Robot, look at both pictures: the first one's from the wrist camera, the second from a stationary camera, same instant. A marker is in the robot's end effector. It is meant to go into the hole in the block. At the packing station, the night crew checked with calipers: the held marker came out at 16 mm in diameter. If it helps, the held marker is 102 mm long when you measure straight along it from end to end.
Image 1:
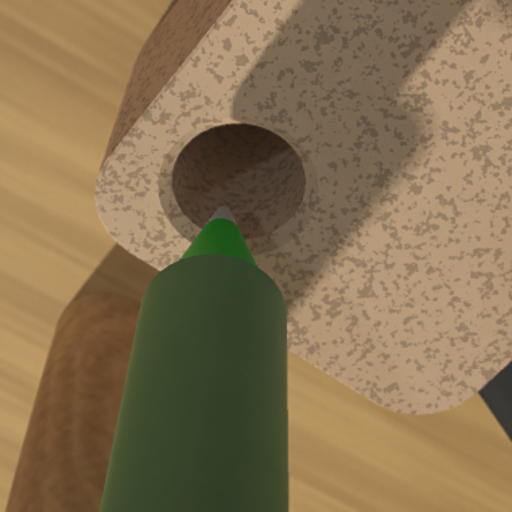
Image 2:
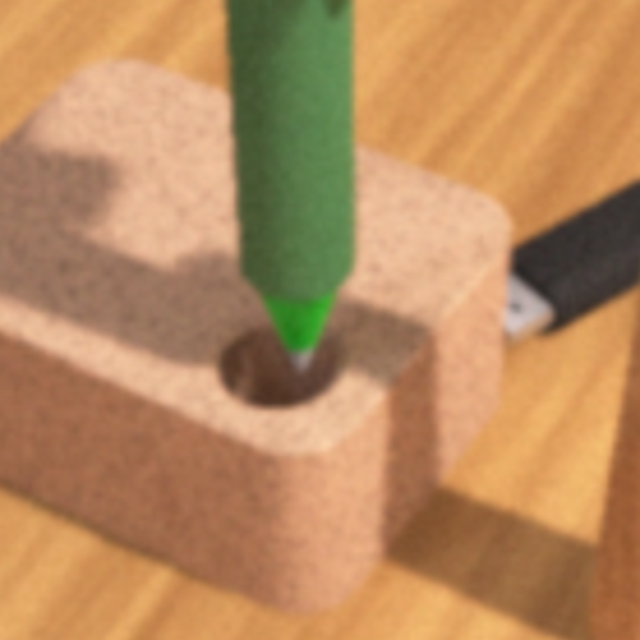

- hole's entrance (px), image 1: (238, 189)
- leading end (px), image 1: (223, 211)
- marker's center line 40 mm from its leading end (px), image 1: (200, 452)
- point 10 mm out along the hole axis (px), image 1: (235, 234)
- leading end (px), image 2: (300, 366)
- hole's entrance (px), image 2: (276, 358)
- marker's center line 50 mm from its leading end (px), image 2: (291, 90)
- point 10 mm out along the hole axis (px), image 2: (274, 308)
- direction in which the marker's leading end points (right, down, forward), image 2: [0.05, 0.66, 0.75]
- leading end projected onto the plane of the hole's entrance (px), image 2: (300, 366)
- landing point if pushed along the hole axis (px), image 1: (223, 211)

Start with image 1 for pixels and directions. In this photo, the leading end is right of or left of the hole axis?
left

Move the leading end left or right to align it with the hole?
right

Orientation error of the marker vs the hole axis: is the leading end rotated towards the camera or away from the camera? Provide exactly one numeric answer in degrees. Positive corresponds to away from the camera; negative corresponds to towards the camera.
0

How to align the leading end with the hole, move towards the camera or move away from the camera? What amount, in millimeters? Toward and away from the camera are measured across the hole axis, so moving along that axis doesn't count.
towards, 3.4 mm

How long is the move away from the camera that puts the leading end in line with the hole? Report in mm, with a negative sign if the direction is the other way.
-3.4

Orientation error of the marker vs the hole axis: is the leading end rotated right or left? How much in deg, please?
0°

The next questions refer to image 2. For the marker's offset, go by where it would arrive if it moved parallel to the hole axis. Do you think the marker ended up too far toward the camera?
Yes

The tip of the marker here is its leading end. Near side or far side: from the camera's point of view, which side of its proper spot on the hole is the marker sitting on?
Near side
